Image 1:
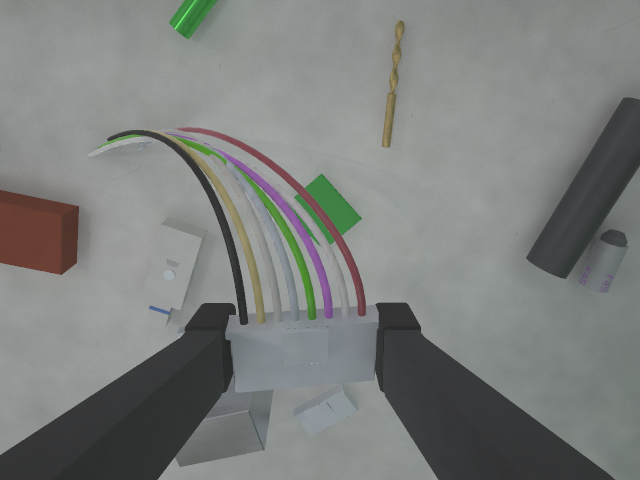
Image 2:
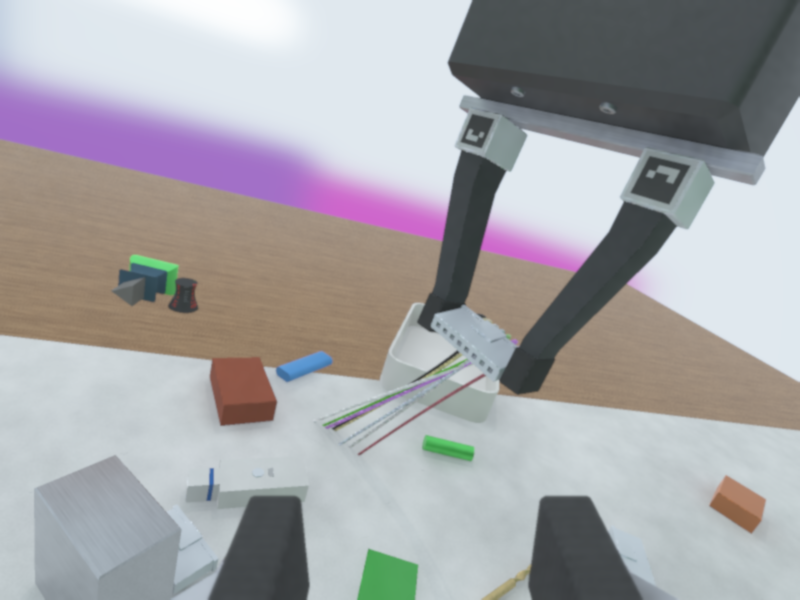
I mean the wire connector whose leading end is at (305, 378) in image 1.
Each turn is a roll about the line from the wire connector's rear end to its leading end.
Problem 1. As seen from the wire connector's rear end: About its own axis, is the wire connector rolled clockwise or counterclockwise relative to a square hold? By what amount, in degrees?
7 degrees counterclockwise
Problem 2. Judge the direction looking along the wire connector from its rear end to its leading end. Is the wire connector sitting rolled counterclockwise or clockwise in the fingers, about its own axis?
Counterclockwise
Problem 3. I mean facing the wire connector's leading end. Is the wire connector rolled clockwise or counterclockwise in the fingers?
Clockwise
